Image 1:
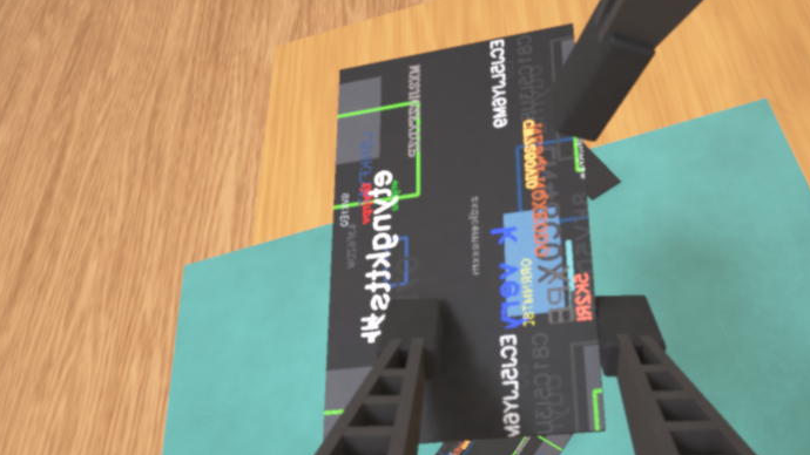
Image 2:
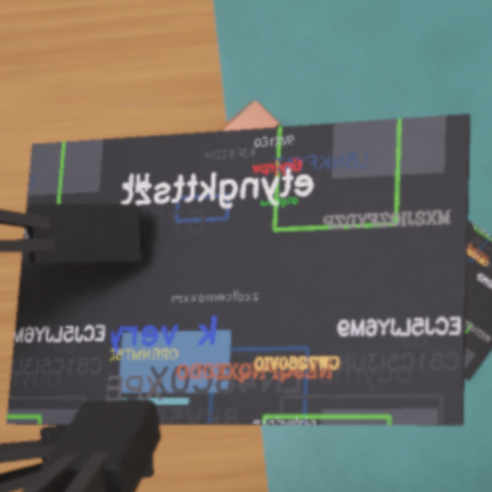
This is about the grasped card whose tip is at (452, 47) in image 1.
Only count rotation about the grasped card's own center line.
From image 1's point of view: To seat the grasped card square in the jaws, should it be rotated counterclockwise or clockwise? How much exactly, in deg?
clockwise, 15°
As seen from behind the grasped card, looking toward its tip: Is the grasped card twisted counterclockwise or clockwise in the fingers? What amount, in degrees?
counterclockwise, 15°
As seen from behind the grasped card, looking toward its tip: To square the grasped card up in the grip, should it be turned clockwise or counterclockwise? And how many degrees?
clockwise, 15°
